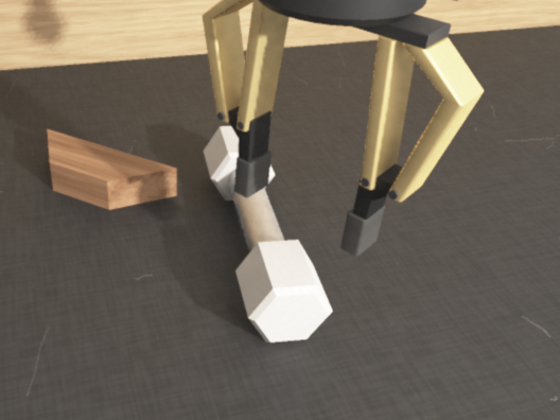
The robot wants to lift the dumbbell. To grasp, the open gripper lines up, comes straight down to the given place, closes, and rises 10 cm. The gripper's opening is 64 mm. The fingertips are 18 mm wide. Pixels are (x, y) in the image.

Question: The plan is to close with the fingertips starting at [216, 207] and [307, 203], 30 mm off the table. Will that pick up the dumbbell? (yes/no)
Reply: no
